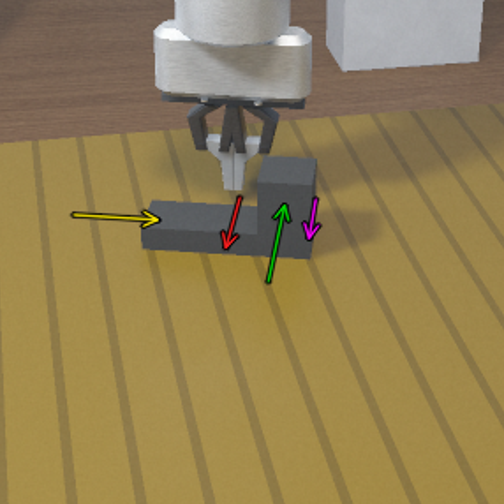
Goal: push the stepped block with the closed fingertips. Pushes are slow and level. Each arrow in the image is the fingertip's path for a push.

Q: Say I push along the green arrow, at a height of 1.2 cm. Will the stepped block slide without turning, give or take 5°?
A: No.
